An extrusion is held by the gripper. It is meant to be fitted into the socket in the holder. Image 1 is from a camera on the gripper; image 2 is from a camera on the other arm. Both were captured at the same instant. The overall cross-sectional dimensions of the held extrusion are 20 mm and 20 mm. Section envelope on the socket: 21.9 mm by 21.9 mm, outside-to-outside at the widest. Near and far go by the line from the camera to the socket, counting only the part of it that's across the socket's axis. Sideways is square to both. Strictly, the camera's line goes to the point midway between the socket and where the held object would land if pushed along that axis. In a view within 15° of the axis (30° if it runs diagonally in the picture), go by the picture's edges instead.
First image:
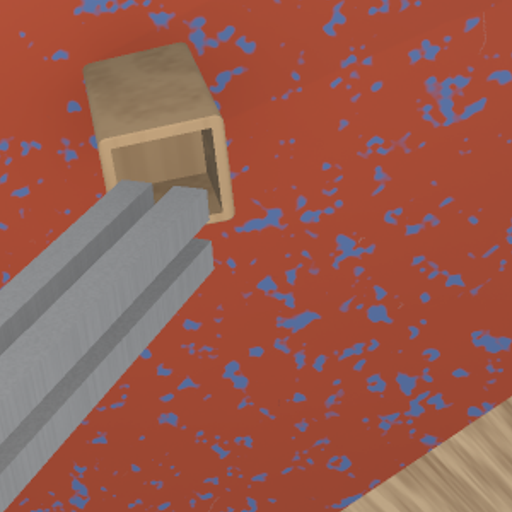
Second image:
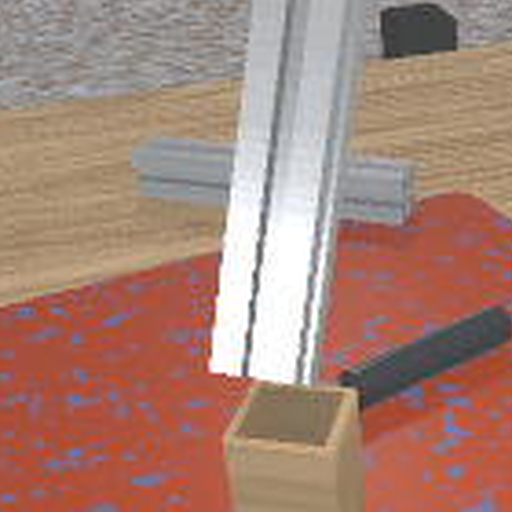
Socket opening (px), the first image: (167, 181)
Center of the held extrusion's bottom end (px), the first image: (167, 223)
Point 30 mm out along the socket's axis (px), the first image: (189, 250)
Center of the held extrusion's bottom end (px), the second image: (264, 378)
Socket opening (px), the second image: (291, 414)
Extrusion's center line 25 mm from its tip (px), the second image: (278, 270)
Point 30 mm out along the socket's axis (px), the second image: (279, 300)
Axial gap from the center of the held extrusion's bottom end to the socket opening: 8.0 mm
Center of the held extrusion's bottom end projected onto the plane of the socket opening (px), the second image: (268, 406)
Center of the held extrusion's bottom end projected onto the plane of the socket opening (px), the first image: (162, 206)

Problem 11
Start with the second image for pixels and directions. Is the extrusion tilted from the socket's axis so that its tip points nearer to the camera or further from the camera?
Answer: Nearer

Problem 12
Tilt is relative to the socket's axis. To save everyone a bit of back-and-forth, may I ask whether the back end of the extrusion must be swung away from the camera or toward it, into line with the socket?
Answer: Toward

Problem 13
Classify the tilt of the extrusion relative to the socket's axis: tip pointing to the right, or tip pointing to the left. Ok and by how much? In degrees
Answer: 14 degrees left

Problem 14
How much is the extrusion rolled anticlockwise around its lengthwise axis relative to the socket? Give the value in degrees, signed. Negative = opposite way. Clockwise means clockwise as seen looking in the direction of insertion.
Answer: -2

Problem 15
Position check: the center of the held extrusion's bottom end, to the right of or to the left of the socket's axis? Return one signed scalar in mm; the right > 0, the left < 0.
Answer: -5.3

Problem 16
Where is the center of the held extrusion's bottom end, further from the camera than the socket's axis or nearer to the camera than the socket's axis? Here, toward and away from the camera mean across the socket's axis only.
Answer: Further

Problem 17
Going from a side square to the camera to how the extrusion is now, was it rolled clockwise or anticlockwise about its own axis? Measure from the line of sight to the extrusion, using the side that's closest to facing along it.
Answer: Clockwise

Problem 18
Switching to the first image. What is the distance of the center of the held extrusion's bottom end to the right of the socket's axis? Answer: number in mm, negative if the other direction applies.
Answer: -2.7

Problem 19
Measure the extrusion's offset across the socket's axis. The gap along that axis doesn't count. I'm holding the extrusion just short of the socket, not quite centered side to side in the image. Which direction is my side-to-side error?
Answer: Leftward.
